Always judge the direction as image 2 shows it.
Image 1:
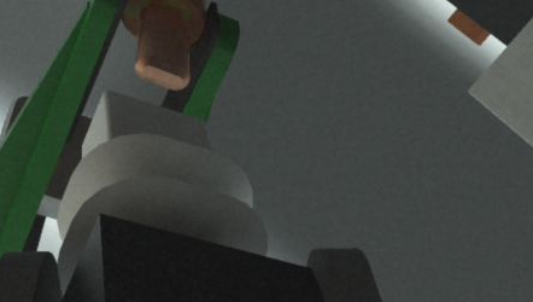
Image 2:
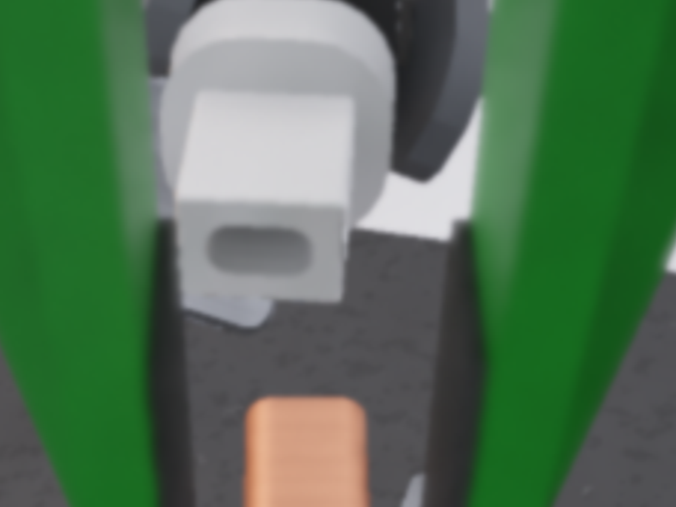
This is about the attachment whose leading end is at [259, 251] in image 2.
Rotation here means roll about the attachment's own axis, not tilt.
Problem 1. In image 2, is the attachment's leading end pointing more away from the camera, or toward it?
Toward

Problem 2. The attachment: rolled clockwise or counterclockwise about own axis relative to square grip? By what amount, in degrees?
24° counterclockwise

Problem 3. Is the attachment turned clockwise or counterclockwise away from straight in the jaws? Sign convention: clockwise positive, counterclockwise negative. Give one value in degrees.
-24
